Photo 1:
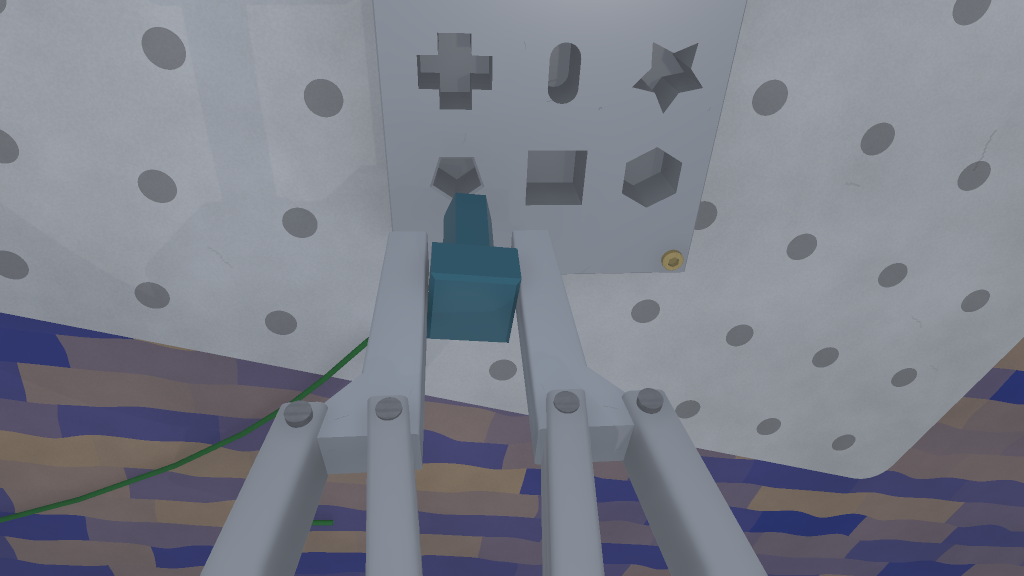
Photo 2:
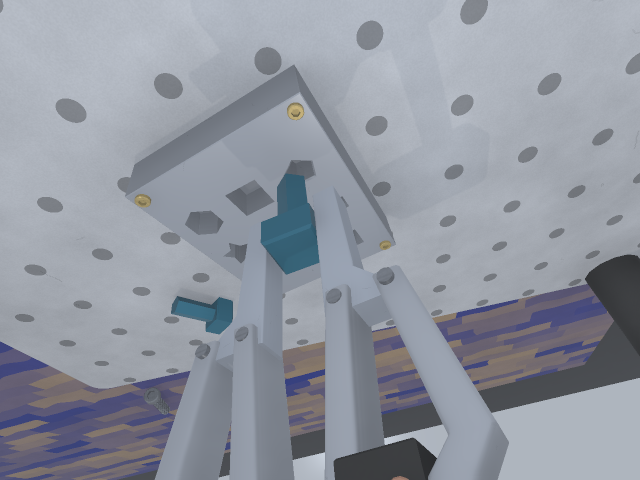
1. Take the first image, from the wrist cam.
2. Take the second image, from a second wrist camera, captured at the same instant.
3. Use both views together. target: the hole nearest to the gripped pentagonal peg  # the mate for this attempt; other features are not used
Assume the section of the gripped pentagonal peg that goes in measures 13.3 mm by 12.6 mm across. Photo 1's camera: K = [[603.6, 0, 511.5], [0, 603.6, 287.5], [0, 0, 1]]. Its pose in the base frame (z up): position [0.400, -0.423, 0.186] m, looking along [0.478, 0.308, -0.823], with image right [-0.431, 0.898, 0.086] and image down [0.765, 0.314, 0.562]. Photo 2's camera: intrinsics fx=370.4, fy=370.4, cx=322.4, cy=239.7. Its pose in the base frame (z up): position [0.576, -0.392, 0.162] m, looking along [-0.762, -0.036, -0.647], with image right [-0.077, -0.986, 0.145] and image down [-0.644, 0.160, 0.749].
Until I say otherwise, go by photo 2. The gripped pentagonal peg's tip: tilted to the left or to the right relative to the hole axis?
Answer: right
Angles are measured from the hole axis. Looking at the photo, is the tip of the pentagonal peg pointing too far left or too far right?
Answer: It's pointing too far right.
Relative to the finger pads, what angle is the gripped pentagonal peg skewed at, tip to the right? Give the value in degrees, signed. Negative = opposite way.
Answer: -1
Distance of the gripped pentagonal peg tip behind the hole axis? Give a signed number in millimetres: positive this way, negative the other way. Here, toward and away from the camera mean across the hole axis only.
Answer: -3
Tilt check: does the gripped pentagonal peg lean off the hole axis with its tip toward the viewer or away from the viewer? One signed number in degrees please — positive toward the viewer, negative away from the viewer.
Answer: -5
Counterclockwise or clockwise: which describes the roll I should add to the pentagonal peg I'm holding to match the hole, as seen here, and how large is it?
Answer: Counterclockwise, 6°.
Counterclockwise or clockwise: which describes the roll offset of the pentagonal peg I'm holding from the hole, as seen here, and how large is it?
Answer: Clockwise, 6°.
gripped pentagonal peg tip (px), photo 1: (468, 211)
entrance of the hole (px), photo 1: (457, 178)
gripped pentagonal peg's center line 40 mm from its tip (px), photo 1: (471, 308)
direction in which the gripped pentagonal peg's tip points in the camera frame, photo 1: [-0.07, -0.64, 0.77]
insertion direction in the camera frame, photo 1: [-0.09, -0.56, 0.82]
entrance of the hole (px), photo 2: (300, 172)
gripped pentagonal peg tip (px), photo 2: (292, 185)
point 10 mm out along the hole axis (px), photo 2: (302, 186)
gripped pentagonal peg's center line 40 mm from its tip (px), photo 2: (297, 249)
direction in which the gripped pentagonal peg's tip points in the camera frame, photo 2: [-0.11, -0.69, 0.71]
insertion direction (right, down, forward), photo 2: [-0.15, -0.75, 0.65]
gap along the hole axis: 12 mm
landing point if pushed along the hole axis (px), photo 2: (290, 168)
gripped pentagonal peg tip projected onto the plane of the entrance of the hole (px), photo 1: (467, 193)
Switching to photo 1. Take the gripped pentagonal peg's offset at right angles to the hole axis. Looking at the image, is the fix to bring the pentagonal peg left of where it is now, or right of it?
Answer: The fix is to bring it left.
